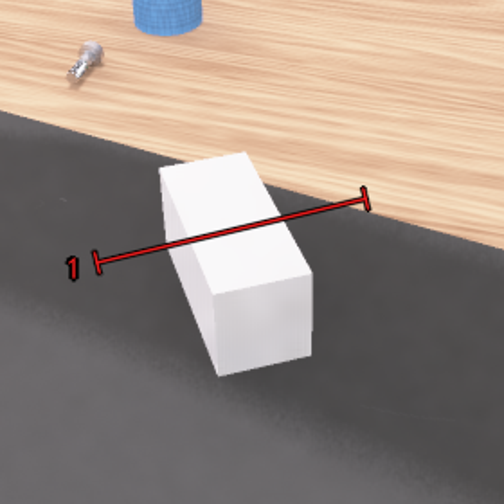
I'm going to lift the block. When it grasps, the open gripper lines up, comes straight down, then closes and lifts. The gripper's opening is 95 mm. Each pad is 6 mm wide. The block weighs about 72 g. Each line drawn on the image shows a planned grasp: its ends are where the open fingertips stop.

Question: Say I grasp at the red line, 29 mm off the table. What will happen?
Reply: It's held firmly, and lifts cleanly.
